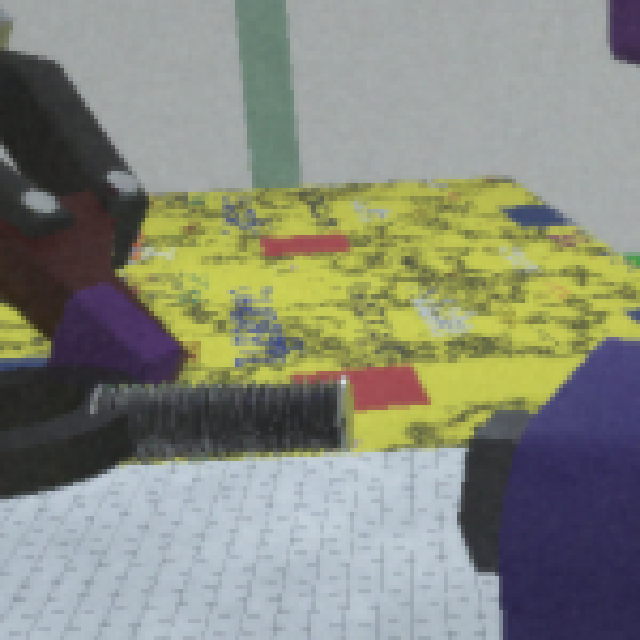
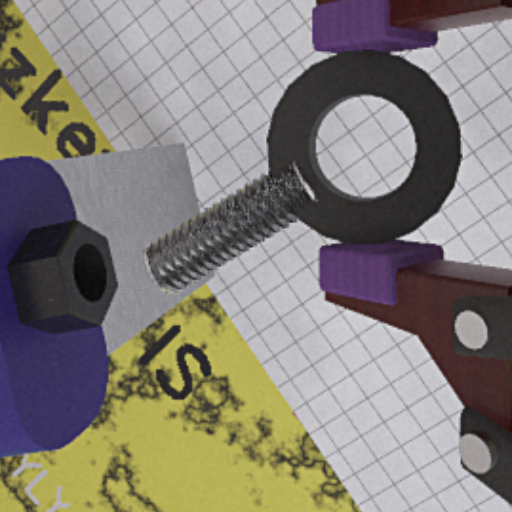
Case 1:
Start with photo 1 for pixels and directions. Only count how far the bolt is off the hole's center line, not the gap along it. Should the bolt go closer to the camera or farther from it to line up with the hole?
Farther

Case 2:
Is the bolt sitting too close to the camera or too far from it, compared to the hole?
Too close

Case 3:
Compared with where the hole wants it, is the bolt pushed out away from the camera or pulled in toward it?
Pulled in

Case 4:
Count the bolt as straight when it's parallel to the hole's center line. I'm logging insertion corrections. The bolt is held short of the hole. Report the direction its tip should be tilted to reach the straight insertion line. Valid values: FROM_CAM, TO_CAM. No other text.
TO_CAM

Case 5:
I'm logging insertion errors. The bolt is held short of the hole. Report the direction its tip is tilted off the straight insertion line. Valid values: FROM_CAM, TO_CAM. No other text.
FROM_CAM

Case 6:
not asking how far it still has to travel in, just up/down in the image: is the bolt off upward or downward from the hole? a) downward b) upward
b

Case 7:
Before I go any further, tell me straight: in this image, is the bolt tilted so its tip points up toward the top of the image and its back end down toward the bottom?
Yes

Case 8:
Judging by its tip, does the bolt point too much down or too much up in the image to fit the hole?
up

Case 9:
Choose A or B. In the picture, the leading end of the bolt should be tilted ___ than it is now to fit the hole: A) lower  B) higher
A
